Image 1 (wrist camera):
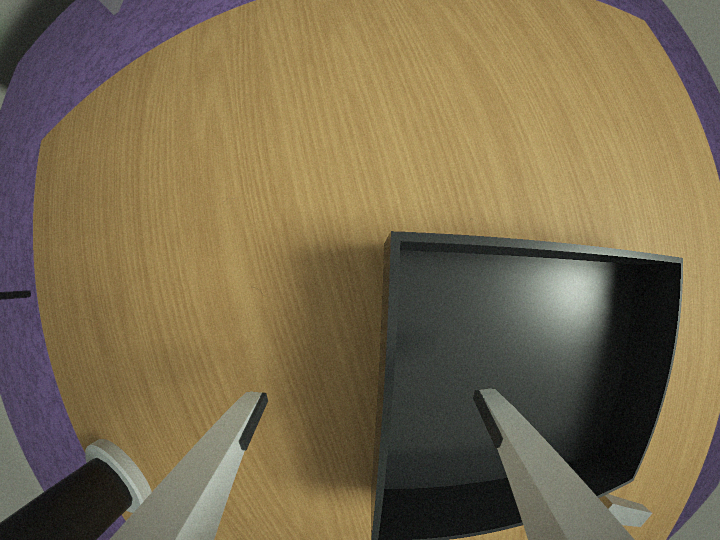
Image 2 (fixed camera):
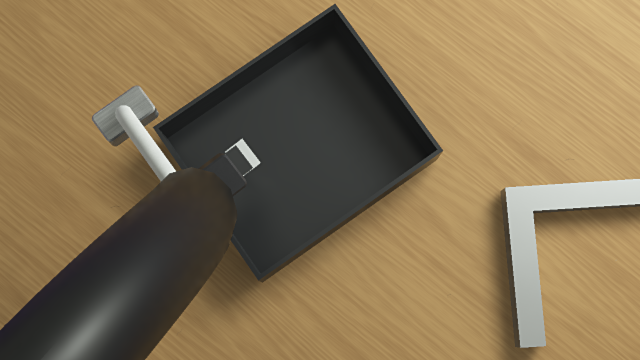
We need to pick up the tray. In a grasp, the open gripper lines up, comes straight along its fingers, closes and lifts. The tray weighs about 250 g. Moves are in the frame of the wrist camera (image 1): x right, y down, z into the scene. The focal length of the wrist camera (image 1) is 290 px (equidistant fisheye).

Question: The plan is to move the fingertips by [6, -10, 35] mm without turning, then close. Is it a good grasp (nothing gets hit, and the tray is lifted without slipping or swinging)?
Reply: Yes.

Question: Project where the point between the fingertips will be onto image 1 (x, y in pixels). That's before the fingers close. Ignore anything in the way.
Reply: [379, 355]

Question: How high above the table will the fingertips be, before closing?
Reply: 24 mm
